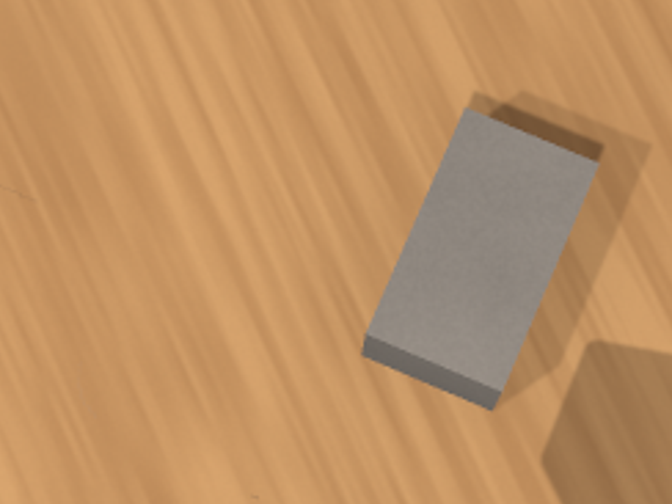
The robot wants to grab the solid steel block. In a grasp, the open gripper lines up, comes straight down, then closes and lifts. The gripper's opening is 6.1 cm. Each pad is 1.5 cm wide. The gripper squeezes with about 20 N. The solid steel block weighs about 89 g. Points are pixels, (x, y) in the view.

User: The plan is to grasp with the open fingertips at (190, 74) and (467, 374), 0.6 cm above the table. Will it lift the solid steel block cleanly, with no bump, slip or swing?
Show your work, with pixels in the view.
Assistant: Way in: a finger hits the solid steel block at (461, 374).
Answer: No
